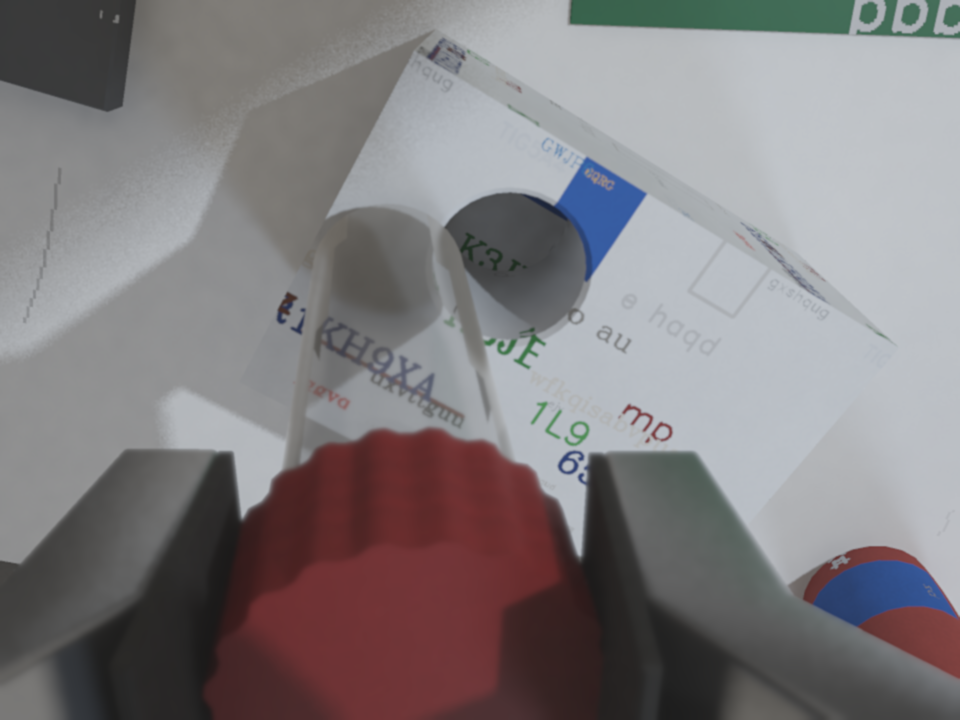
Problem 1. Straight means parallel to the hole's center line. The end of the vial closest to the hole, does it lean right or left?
It leans left.

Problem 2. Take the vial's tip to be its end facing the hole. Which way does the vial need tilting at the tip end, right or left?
Right

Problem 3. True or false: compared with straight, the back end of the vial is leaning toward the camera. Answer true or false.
false

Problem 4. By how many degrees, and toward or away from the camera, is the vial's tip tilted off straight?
2 degrees, toward the camera.

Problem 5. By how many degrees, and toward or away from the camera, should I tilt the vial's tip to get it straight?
2 degrees, away from the camera.

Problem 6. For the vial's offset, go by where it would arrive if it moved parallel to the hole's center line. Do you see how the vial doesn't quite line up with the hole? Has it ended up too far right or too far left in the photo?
It's ended up too far left.

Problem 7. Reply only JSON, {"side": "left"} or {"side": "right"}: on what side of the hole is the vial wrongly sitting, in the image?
{"side": "left"}

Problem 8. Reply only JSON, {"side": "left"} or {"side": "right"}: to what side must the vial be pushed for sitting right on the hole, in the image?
{"side": "right"}
